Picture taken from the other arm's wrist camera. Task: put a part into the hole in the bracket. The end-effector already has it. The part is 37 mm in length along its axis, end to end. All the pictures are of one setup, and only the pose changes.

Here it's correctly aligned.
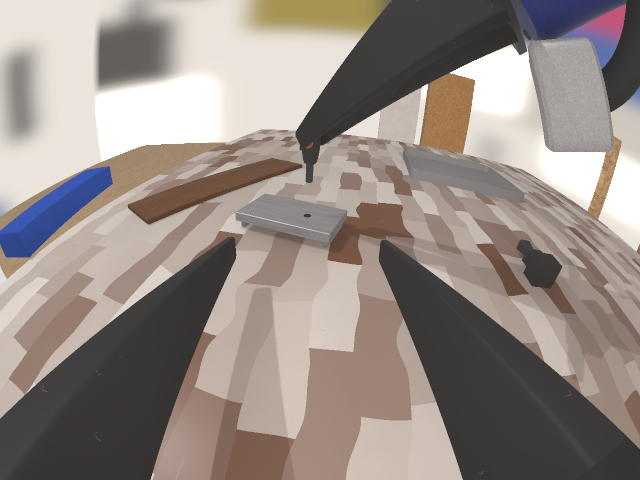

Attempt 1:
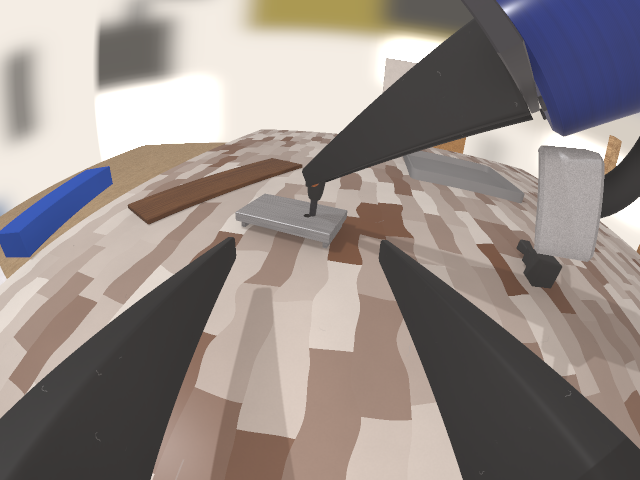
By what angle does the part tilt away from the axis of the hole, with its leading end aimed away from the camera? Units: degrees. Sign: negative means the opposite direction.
4.1

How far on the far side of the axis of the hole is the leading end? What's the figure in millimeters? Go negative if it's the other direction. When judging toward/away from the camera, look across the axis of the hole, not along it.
0.1
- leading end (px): (312, 214)

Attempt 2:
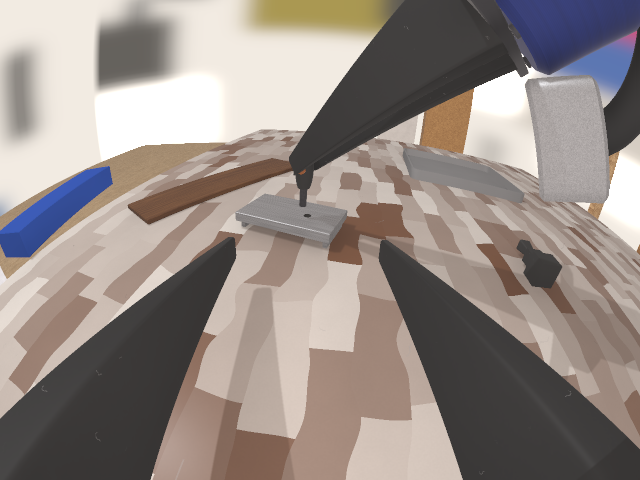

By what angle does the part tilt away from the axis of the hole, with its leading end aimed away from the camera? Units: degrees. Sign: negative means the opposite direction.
0.7

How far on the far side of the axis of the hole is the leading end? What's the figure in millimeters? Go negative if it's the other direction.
-4.2
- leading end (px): (302, 205)

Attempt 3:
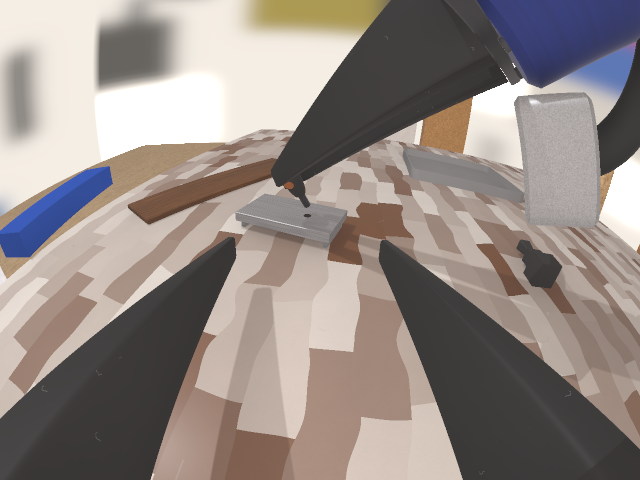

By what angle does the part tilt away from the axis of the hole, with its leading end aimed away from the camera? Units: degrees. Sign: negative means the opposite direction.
25.2

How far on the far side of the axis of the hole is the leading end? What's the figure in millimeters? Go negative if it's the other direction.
1.7
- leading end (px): (307, 205)

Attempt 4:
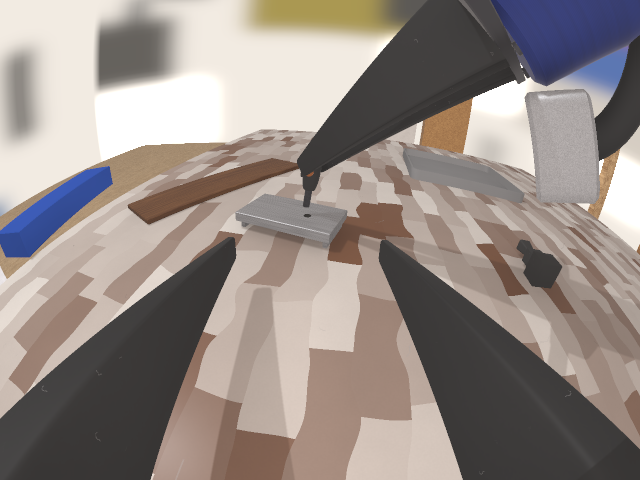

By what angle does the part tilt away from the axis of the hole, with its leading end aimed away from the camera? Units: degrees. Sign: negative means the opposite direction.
1.6

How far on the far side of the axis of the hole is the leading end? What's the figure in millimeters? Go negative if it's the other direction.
1.4
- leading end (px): (306, 206)

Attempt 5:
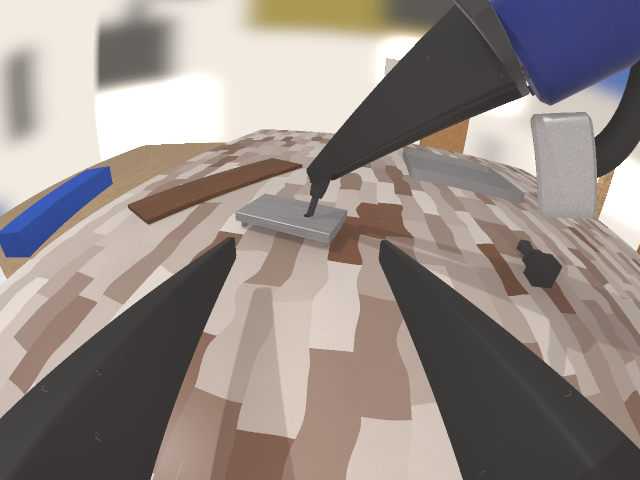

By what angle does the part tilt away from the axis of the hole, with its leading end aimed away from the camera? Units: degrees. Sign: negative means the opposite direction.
-15.3

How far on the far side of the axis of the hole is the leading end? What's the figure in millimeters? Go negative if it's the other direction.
-3.6
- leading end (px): (309, 215)

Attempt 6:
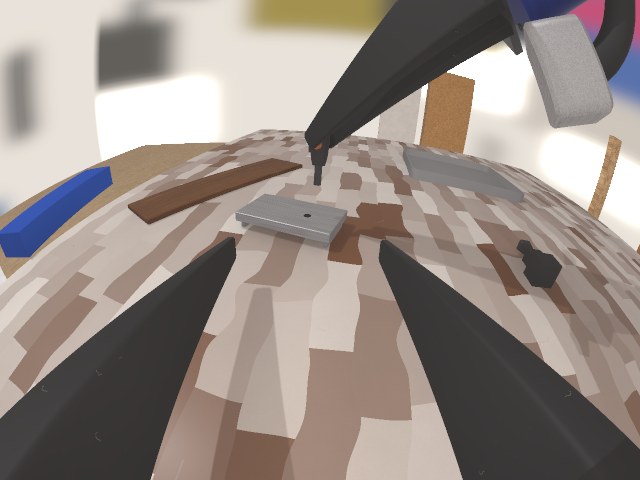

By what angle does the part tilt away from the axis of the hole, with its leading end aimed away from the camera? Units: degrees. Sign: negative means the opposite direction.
-7.8

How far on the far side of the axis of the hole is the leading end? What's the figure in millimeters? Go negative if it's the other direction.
-3.0
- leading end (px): (317, 185)

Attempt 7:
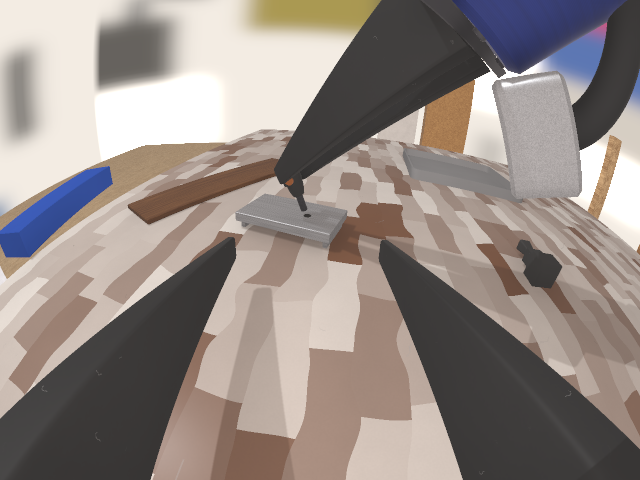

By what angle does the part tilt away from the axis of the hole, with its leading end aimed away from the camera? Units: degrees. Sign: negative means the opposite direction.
8.3

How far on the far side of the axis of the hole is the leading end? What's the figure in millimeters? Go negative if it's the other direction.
2.4
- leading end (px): (304, 209)
